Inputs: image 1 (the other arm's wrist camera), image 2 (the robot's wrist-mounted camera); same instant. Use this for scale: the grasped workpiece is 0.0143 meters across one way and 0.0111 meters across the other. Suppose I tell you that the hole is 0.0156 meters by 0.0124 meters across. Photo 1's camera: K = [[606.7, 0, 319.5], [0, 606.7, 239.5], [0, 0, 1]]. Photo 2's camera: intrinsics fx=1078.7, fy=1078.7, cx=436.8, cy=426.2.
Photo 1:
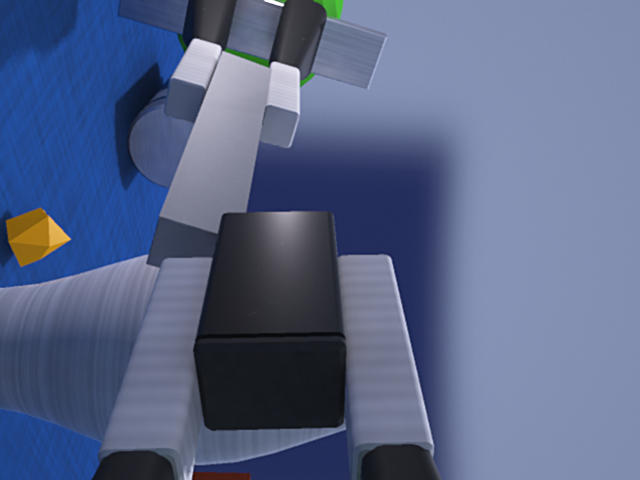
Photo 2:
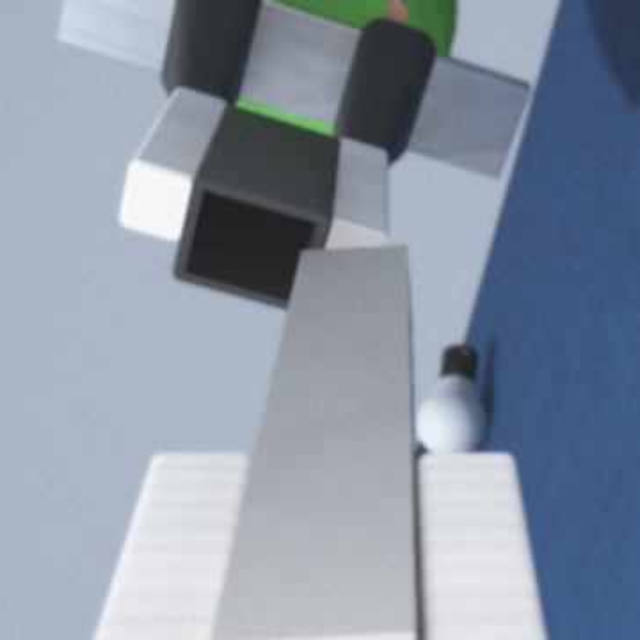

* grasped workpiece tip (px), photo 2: (357, 285)
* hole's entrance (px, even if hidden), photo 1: (279, 249)

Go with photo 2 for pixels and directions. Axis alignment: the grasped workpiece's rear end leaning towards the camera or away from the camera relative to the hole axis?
towards

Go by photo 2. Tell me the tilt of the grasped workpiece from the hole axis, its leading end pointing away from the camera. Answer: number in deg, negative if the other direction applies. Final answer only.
4
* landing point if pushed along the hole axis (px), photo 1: (192, 254)

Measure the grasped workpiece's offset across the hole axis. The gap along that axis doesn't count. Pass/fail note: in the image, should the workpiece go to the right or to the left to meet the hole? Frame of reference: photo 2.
To the left
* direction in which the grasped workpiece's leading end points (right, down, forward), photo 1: [0.00, 0.59, -0.81]
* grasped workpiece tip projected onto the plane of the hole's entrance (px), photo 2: (358, 283)

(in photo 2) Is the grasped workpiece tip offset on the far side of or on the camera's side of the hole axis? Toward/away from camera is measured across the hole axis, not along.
far side

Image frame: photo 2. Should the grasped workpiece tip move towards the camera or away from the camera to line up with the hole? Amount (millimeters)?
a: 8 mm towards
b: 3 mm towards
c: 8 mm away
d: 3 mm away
b
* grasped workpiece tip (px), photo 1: (192, 253)
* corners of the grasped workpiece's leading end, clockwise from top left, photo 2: (301, 249), (407, 244), (412, 320), (310, 325)
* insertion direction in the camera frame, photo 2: [-0.04, -0.54, 0.84]

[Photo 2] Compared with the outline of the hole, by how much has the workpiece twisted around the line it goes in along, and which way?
Anticlockwise, 21°.

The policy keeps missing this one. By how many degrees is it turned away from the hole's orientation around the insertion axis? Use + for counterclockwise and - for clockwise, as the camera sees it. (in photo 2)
21°

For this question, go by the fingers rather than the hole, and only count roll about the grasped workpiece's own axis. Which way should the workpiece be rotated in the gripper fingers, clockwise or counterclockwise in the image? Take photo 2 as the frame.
Clockwise

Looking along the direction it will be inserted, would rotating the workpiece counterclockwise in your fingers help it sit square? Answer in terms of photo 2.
No
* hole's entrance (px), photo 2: (251, 248)
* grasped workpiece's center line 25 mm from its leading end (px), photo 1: (213, 180)
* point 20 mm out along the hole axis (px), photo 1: (281, 195)
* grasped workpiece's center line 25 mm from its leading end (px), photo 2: (350, 362)

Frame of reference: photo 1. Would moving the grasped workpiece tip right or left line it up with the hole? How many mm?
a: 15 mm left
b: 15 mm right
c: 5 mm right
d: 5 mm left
b

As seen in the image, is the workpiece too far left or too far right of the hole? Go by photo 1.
Too far left
